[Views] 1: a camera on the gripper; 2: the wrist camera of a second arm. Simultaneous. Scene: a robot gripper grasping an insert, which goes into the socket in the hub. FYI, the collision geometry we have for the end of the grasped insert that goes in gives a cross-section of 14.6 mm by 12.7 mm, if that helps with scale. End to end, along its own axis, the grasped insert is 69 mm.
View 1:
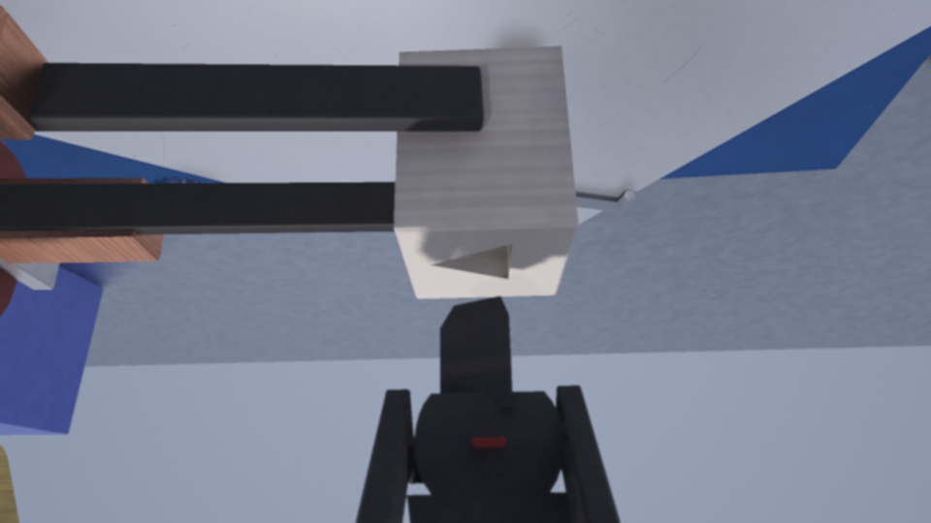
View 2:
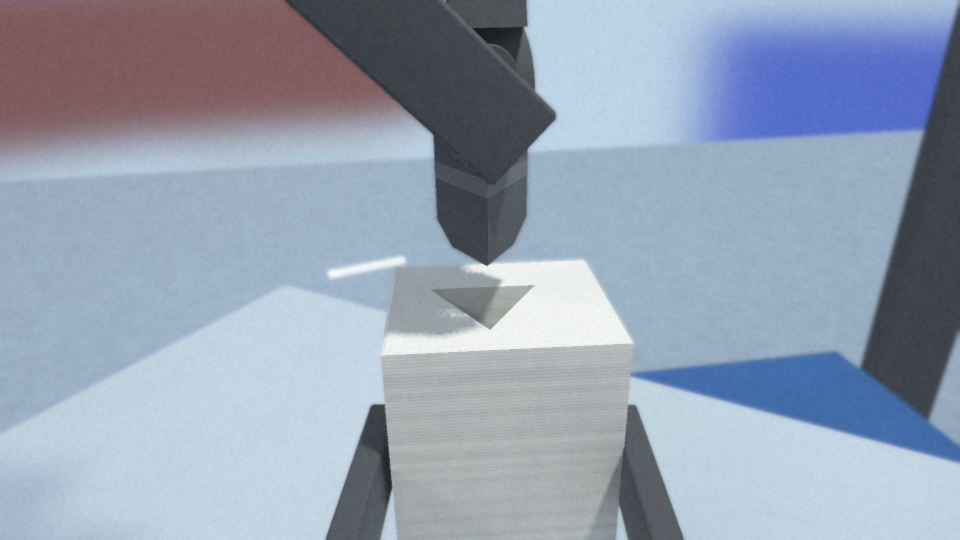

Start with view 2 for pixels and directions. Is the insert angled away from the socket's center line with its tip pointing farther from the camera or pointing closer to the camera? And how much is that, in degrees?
0°

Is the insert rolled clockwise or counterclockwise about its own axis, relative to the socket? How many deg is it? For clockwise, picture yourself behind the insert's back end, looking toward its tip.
0°

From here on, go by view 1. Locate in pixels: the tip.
(484, 304)

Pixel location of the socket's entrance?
(483, 263)

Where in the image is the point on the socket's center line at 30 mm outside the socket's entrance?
(488, 421)

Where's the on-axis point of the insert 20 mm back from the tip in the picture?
(487, 412)

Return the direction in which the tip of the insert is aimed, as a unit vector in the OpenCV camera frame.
[-0.02, -0.93, 0.38]

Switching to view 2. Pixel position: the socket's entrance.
(485, 300)

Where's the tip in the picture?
(484, 252)

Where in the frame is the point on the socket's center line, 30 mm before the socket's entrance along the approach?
(482, 112)

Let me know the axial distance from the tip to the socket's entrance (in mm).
8.3

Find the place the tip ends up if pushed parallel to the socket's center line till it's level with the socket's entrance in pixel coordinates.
(485, 300)

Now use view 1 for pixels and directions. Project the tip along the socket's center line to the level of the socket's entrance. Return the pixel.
(483, 263)
